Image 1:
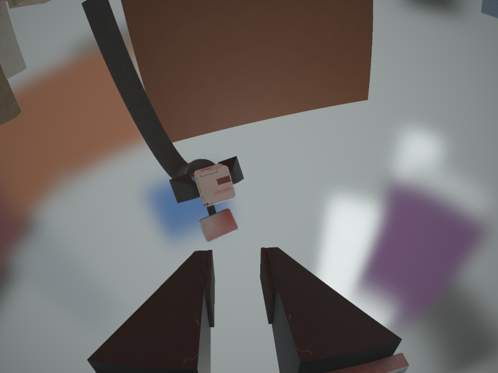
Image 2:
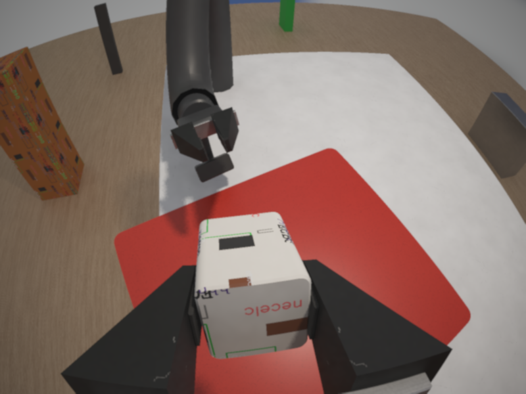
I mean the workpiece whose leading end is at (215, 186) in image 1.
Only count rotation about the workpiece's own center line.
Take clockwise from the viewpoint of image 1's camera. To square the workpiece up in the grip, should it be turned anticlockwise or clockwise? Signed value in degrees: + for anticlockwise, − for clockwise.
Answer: 3
